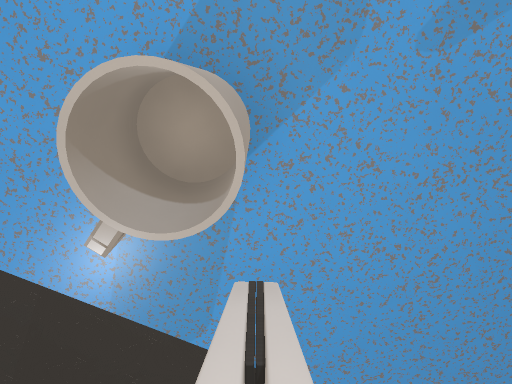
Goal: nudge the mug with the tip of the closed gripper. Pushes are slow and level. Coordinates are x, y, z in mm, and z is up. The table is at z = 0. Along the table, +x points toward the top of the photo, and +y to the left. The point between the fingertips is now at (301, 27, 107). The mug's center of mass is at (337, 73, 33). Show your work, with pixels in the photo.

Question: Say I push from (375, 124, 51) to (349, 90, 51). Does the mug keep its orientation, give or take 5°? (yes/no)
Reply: Center of mass: (173, 147)
Path: (43, 71) to (125, 129)
Looking along the push, its line passes 1 mm right of the center of mass.
That leaves almost no lever to turn it.
Answer: yes
